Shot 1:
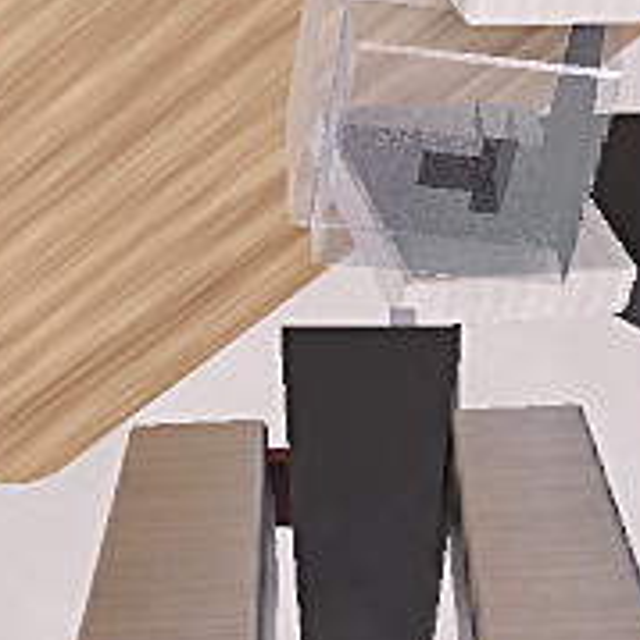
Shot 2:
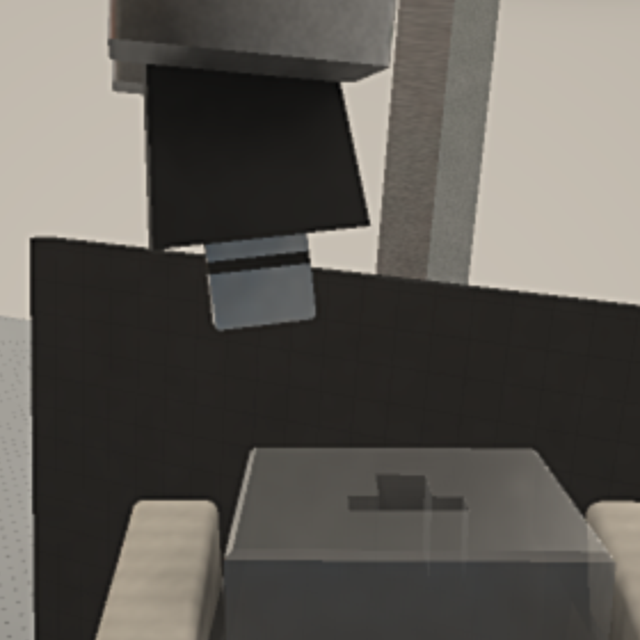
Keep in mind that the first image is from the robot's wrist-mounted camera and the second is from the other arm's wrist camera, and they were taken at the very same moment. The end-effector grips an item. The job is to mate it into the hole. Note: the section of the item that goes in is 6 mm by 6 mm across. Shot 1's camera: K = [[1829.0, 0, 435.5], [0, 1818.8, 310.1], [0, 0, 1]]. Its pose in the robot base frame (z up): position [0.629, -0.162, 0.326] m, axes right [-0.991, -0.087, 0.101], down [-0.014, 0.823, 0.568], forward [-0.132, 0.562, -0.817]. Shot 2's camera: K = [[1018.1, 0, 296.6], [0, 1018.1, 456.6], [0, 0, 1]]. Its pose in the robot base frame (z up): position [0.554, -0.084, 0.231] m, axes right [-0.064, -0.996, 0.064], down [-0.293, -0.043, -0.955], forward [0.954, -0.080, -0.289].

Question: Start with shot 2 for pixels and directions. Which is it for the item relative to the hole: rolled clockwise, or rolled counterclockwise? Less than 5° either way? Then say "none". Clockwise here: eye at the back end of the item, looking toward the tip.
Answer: Counterclockwise

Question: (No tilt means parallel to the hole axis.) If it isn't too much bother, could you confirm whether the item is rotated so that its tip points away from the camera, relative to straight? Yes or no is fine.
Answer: No

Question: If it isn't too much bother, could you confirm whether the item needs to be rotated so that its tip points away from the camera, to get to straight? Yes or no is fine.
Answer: Yes

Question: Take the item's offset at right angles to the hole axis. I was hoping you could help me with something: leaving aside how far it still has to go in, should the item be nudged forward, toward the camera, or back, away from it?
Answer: forward

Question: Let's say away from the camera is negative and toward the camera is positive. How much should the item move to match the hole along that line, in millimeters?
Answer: +6 mm
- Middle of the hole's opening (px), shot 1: (464, 173)
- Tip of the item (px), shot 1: (374, 337)
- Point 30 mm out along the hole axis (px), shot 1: (512, 454)
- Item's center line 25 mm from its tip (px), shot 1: (365, 623)
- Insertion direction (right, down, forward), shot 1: [-0.08, -0.62, 0.78]
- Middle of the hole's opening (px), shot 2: (404, 491)
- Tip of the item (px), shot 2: (260, 321)
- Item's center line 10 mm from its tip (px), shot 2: (241, 153)
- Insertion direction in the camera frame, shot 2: [0.00, 0.96, 0.28]
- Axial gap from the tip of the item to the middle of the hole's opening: 9 mm
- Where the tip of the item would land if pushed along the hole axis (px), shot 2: (262, 462)
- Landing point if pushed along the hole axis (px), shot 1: (367, 260)
